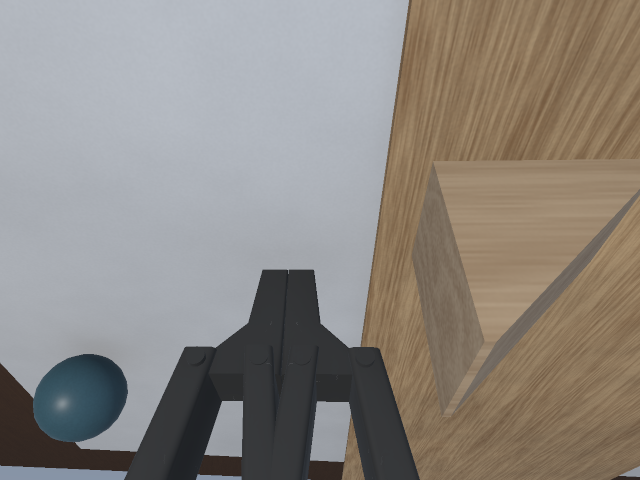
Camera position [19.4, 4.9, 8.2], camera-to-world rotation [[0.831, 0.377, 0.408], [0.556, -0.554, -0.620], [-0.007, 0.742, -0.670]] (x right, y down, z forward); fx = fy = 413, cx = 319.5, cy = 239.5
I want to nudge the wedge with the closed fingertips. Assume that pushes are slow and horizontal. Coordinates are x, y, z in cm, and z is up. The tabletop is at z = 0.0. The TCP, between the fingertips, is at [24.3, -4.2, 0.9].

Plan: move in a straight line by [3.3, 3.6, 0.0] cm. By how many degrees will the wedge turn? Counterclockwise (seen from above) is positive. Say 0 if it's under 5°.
42

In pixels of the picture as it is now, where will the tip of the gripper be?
[455, 262]

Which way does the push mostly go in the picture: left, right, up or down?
right

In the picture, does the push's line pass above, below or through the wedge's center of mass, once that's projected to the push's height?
Below it
